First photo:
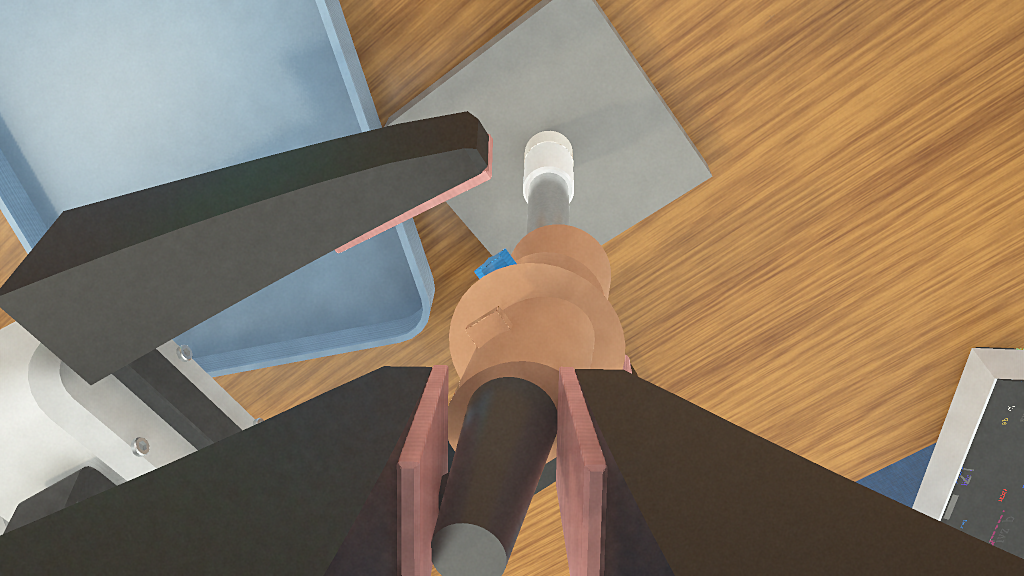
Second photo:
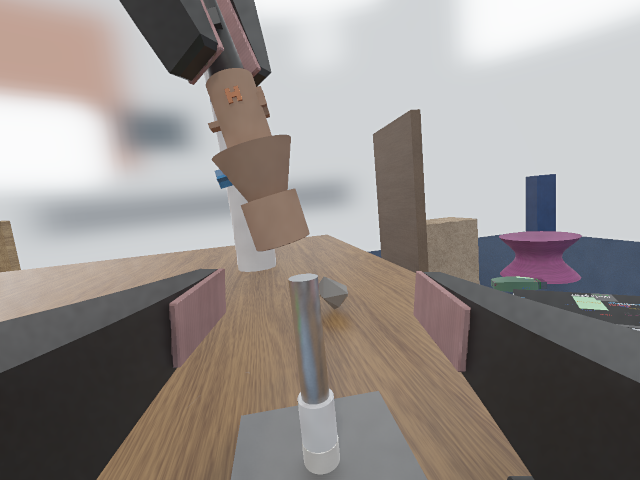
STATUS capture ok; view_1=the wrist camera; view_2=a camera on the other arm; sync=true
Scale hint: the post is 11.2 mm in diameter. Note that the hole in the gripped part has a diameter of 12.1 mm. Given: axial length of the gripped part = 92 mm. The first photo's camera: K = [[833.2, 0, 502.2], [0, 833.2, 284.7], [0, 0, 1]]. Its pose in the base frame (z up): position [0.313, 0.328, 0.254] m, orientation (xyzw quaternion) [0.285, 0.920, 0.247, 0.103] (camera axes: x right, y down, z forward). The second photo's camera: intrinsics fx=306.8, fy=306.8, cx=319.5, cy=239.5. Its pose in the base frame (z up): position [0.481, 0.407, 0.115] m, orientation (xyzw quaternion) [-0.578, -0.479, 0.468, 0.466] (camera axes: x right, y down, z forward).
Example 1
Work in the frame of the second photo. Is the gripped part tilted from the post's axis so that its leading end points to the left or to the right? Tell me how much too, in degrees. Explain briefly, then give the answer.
Leading end at (283, 242)
50 mm back along its center line: (240, 114)
If it were straight, that would be at (268, 109)
The difference has a component of 28.6 px to the left
At about 2.73 px/mm, that's 28.6 / 2.73 = 10.5 mm
Its tail end leans asin(10.5 / 50) = 12° that way, so its leading end points to the right
Answer: 12° right
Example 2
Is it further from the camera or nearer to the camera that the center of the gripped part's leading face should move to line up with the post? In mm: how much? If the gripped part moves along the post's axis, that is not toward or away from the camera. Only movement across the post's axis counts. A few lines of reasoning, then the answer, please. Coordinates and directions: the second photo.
The second photo: leading end at (283, 242), post at (303, 277)
The first photo: leading end at (559, 273), post at (548, 277)
Let g be the gap along the axis, d the offset away from the second photo's camera, and s the offset to the right in the second photo
s ≈ -6.0 mm
In the second photo it looks 14.5 mm out along the axis: 0.97 g + 0.24 d + 0.01 s = 14.5
In the first photo it looks 2.4 mm across the axis (right is positive): 0.83 d + 0.56 s = 2.4
Solving: g = 13.3 mm, d = 6.9 mm
Answer: 6.9 mm nearer
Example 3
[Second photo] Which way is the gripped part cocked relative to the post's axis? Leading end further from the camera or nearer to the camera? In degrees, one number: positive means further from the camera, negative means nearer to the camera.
0
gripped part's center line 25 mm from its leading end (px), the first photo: (544, 319)
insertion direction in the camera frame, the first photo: [0.05, -0.51, 0.86]
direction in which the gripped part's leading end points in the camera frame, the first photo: [0.17, -0.35, 0.92]
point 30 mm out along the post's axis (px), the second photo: (294, 197)
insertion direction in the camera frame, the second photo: [0.09, 0.99, 0.13]
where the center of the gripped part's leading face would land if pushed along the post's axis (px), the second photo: (287, 275)
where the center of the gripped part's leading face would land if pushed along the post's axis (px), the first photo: (558, 243)
